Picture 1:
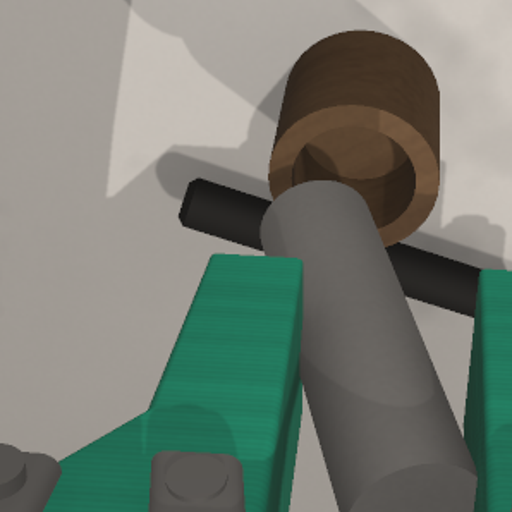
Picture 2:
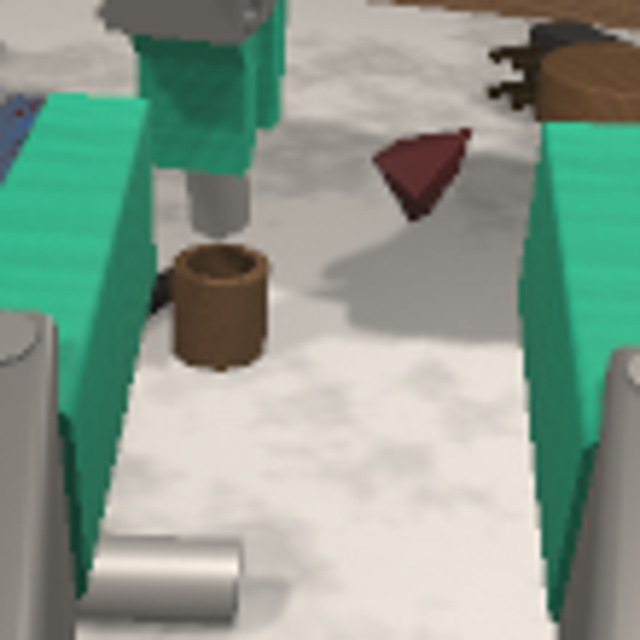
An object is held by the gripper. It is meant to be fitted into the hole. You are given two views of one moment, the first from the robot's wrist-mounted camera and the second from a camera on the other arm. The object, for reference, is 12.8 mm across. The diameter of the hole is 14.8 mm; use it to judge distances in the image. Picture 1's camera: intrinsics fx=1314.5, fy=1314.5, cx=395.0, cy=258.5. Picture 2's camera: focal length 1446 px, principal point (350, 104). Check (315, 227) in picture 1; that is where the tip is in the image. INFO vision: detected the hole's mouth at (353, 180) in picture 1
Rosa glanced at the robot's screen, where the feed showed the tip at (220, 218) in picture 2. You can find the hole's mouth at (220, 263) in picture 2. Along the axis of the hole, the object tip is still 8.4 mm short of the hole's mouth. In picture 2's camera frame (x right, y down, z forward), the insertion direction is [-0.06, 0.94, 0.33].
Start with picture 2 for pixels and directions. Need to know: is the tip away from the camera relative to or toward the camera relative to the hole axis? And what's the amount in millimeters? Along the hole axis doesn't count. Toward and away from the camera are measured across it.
4.0 mm away
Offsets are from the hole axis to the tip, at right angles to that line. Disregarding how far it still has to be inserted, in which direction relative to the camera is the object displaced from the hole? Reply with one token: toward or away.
away
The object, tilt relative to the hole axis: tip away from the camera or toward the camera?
away
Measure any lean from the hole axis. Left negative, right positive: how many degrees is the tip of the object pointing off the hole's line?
5°
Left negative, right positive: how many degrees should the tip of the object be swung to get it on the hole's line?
-5°
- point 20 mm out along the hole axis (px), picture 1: (343, 280)
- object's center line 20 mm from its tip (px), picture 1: (354, 338)
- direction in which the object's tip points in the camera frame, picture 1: [-0.24, -0.58, 0.78]
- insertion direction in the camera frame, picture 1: [0.03, -0.57, 0.82]
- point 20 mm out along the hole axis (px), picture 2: (223, 174)
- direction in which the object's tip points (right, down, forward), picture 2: [0.00, 0.82, 0.57]
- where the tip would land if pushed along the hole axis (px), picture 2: (219, 254)
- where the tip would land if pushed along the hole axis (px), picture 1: (321, 188)
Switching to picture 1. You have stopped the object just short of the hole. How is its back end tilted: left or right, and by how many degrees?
Right, 16°
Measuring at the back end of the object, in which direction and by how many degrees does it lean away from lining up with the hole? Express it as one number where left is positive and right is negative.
-16°
